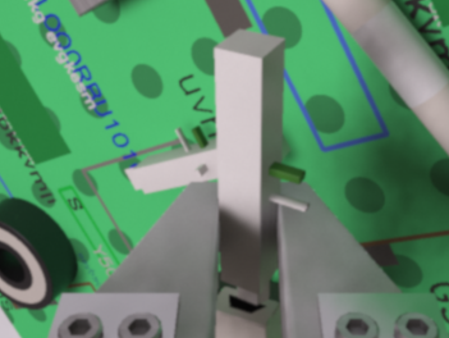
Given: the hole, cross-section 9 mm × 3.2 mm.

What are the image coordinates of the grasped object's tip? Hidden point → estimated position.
(249, 297)
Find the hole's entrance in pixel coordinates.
(244, 305)
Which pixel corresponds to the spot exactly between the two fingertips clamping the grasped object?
(248, 202)
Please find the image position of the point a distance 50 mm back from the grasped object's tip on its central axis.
(250, 78)
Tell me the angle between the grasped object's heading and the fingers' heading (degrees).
90 degrees
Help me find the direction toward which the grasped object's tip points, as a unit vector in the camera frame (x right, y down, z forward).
[0.00, 0.87, 0.50]
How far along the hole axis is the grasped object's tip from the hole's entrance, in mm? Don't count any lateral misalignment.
1.3 mm
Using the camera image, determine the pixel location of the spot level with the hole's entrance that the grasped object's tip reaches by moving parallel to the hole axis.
(250, 302)
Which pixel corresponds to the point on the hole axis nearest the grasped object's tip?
(243, 300)
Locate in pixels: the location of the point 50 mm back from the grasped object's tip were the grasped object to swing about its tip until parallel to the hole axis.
(223, 74)
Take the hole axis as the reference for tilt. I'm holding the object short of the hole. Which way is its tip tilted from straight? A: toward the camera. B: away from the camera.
B
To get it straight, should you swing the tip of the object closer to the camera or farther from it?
closer
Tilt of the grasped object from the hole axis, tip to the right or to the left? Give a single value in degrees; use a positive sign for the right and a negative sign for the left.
-5
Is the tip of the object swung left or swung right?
It's swung left.
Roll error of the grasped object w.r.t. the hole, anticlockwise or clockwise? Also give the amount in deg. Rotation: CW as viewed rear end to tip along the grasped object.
0 degrees
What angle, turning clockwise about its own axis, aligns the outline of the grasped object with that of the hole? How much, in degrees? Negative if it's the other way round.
0
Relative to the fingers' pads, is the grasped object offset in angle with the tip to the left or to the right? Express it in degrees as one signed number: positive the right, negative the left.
0
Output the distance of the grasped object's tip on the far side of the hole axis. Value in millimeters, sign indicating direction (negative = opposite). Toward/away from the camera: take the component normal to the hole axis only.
0.5
